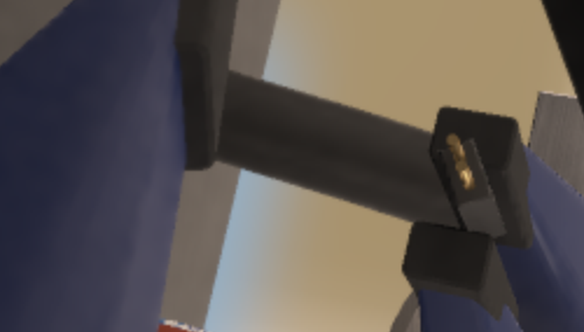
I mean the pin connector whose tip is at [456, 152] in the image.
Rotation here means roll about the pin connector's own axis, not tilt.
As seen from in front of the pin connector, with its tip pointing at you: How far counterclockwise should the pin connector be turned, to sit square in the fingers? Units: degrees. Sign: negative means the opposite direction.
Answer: -30
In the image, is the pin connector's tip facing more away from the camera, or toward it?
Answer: Toward
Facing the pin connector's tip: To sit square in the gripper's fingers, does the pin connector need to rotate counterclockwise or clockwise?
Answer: Clockwise
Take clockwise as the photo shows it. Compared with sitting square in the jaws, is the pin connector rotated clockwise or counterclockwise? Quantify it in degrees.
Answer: Counterclockwise, 30°
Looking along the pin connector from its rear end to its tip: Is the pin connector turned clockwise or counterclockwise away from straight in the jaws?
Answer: Clockwise
